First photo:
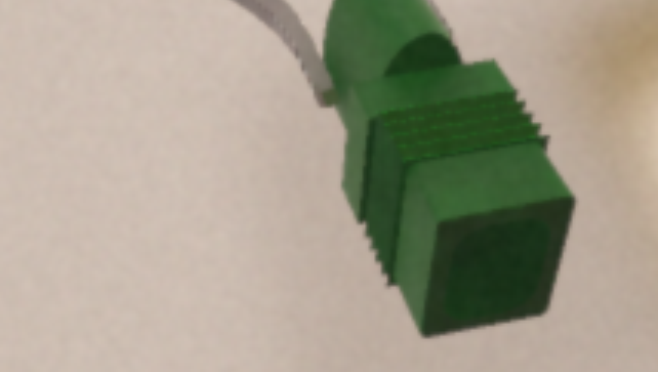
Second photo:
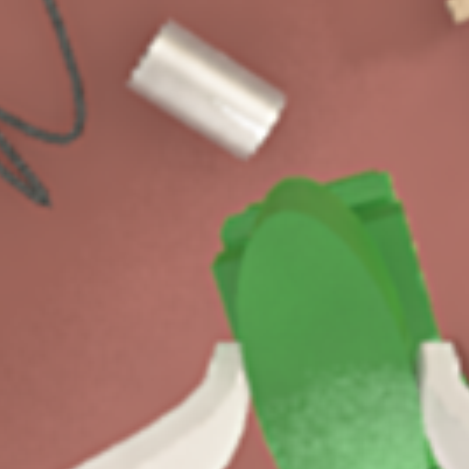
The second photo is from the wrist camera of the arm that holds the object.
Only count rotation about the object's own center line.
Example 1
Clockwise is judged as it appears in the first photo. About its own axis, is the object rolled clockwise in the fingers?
yes

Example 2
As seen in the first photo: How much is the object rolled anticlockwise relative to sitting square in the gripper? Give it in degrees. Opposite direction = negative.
-16.2

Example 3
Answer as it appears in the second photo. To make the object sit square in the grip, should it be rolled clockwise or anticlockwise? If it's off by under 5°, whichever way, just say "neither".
clockwise
